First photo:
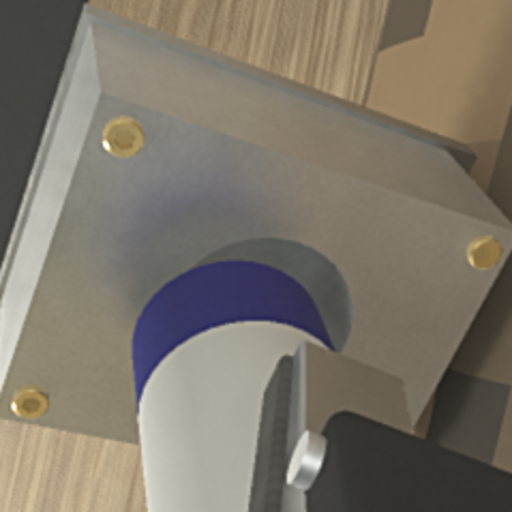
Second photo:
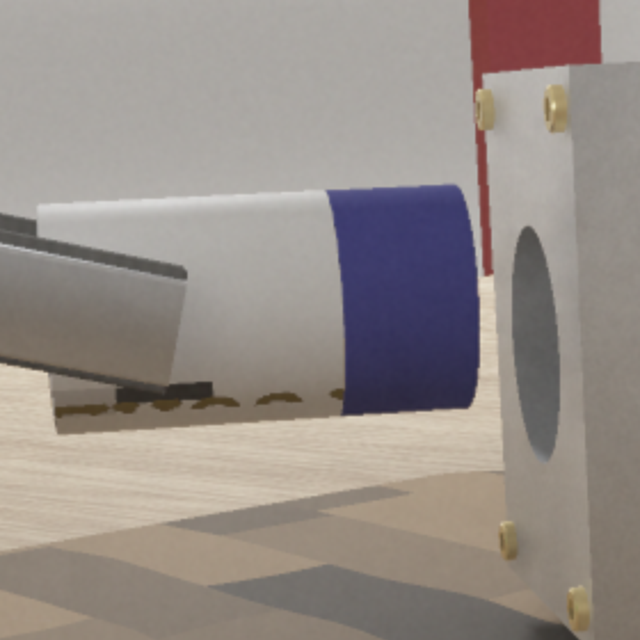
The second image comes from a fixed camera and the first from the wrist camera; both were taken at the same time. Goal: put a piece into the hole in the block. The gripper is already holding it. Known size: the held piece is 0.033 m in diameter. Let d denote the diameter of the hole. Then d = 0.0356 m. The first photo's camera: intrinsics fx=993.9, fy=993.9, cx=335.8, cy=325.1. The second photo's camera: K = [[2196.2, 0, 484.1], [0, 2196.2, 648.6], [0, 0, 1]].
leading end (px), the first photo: (228, 344)
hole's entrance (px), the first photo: (259, 324)
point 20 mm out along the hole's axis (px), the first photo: (281, 385)
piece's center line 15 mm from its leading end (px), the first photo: (241, 394)
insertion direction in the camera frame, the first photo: [-0.24, -0.51, 0.82]
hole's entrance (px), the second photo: (534, 345)
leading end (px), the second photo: (462, 297)
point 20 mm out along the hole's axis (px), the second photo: (403, 355)
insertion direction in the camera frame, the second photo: [0.98, -0.10, 0.16]
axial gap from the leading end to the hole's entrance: 10.6 mm
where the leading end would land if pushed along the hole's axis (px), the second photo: (532, 292)
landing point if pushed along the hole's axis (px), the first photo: (220, 313)
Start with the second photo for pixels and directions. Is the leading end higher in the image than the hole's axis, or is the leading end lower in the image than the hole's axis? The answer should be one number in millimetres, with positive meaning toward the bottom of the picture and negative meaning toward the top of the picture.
-7.9
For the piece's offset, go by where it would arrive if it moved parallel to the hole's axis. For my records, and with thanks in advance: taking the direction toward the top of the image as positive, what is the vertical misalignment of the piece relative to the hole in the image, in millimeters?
+7.9 mm
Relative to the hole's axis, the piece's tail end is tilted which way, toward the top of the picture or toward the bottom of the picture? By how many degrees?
1 degree up
